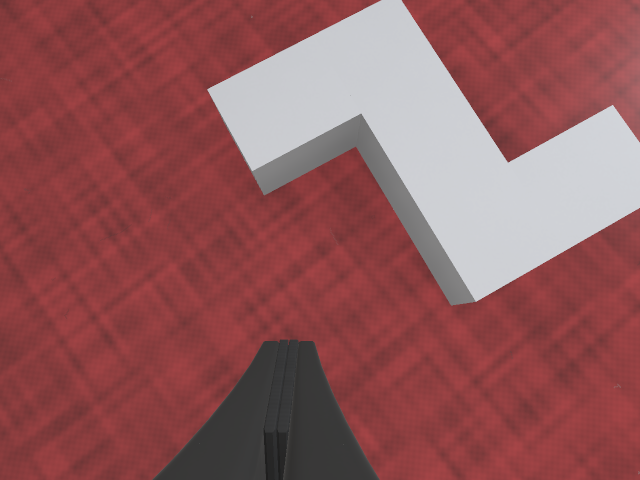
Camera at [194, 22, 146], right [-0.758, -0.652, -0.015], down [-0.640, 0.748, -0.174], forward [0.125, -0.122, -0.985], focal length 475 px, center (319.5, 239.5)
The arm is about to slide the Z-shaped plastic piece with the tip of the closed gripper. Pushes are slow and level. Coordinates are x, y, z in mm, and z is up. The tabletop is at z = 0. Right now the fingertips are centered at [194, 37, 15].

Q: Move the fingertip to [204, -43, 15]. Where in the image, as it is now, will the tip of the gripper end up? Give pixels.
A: [445, 130]

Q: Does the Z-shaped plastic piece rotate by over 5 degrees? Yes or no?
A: Yes
